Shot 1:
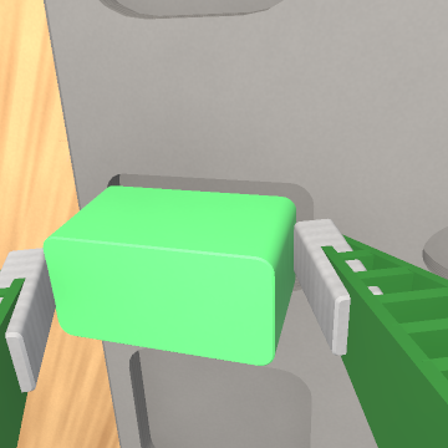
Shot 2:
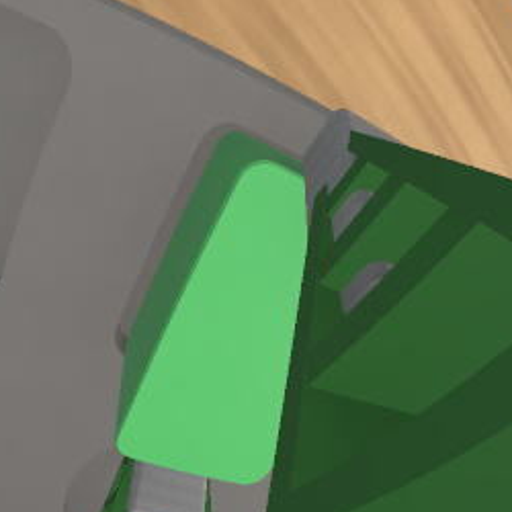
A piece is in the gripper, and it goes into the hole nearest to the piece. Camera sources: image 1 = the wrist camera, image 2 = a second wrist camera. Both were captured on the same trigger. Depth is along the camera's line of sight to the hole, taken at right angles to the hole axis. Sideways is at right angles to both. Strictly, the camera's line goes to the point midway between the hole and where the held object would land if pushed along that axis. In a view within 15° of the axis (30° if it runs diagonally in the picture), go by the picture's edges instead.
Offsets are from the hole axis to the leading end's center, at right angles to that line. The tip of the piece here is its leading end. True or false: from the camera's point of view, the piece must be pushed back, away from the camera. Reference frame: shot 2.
True
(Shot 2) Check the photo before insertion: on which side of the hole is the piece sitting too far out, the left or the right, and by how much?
The right, 1 mm
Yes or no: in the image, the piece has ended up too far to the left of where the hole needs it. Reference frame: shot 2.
No
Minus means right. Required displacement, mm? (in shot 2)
1 mm
